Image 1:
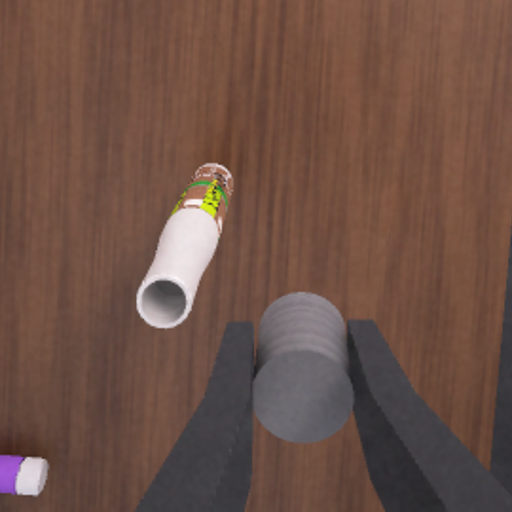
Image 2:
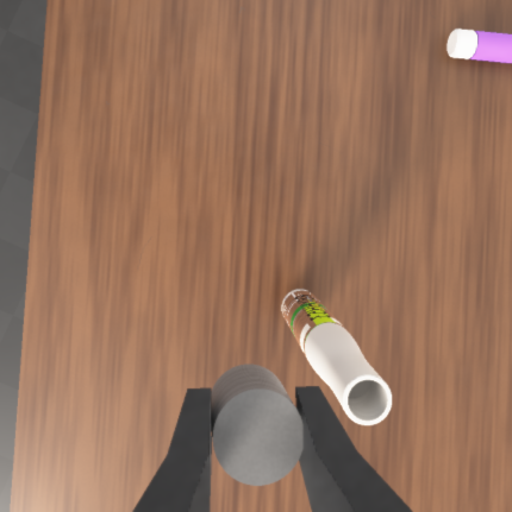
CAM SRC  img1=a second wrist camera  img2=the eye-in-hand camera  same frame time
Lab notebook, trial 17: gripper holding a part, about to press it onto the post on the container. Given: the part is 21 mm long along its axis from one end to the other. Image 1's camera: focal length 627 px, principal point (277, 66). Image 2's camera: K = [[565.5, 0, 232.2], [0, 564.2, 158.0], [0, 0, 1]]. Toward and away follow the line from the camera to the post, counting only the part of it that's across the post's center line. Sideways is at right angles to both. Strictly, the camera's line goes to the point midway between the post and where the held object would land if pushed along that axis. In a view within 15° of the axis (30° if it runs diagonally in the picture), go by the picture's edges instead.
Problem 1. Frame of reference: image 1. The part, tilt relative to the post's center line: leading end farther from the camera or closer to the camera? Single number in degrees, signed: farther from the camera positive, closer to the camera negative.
-5

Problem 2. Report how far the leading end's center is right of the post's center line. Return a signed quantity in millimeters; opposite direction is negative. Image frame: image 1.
31.3

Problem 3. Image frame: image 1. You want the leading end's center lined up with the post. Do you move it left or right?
left
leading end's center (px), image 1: (302, 332)
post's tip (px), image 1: (163, 302)
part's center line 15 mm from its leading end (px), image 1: (302, 376)
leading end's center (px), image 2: (247, 404)
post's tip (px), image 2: (367, 400)
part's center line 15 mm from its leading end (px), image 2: (255, 426)
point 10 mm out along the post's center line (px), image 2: (379, 416)
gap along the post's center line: 8.3 mm
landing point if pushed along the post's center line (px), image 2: (245, 391)
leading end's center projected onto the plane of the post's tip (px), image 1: (300, 314)

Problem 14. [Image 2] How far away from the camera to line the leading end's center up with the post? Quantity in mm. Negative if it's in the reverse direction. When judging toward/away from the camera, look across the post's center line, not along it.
15.7

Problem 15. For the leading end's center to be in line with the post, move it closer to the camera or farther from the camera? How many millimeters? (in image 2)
15.7 mm farther
